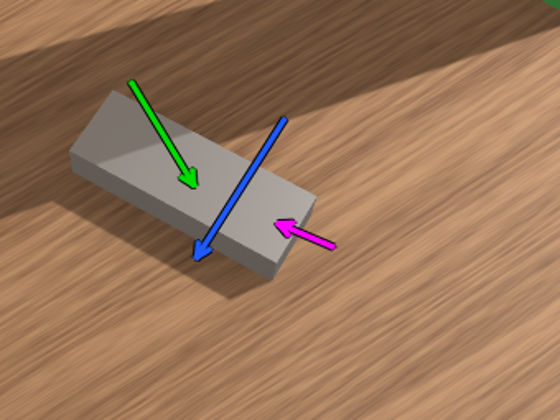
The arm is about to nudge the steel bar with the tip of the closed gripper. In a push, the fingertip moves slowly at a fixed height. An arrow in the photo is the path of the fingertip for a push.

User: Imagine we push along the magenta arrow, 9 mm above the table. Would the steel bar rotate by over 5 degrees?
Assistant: No.
